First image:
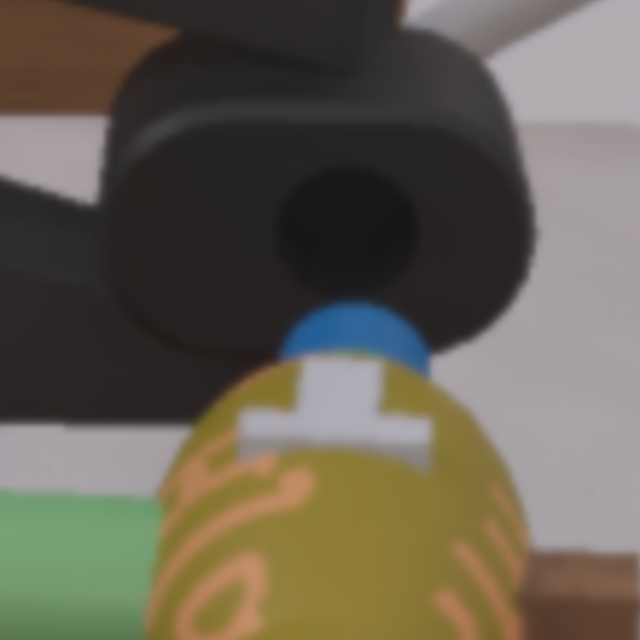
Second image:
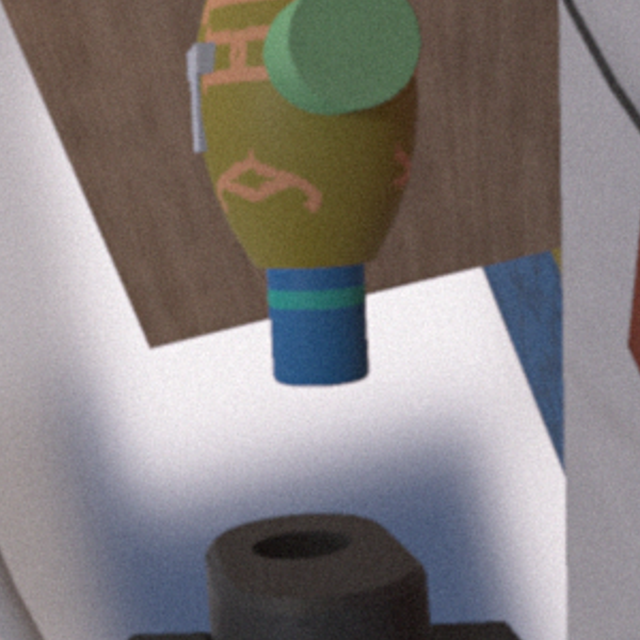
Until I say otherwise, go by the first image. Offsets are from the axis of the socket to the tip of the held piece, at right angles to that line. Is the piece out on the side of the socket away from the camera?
Yes

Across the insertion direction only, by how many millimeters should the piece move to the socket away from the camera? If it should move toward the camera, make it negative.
-2.7 mm

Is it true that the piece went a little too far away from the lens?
Yes

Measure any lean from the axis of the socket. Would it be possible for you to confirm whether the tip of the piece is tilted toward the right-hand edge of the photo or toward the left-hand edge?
It is tilted toward the right-hand edge.

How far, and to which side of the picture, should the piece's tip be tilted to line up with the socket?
4° to the left

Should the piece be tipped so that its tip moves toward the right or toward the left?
Its tip should move toward the left.
